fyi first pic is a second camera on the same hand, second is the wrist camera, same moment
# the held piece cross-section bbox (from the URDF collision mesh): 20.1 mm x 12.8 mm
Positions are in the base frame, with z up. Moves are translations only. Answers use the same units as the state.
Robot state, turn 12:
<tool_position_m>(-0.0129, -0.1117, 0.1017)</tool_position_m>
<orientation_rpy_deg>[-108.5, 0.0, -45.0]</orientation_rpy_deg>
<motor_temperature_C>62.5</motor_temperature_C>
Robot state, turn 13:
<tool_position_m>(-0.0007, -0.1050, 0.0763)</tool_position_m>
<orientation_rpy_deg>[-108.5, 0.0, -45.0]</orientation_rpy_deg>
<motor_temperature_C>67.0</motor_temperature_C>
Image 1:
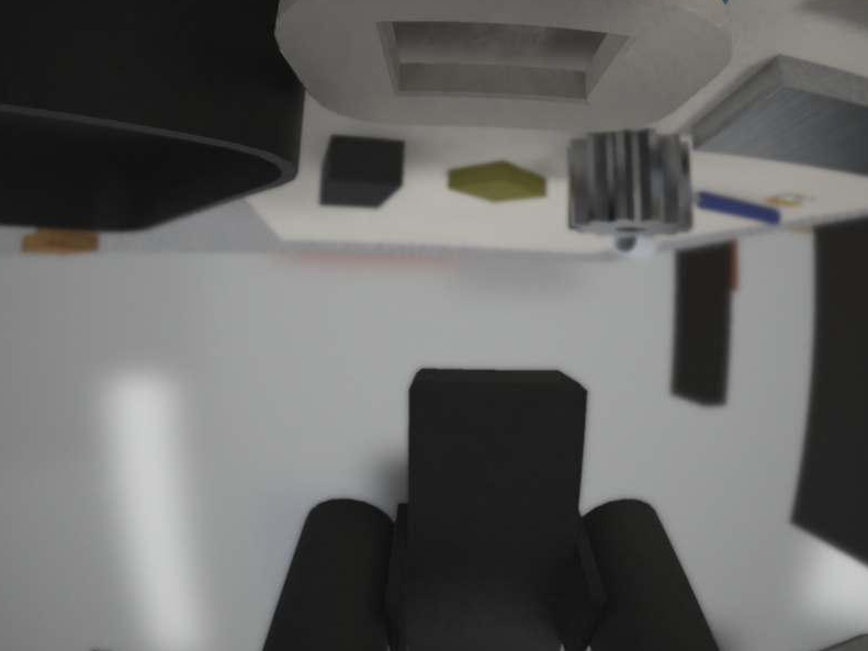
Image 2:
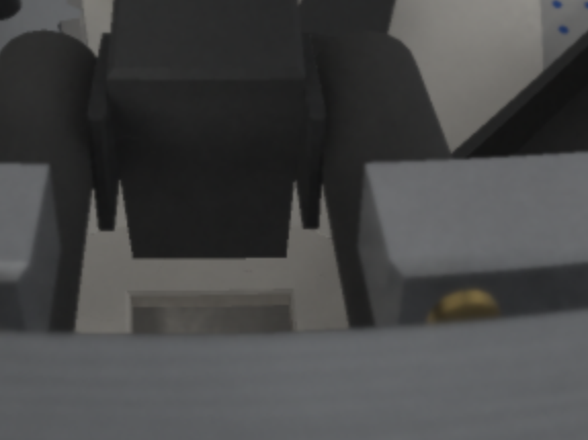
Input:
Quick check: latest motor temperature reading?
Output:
67.0 C
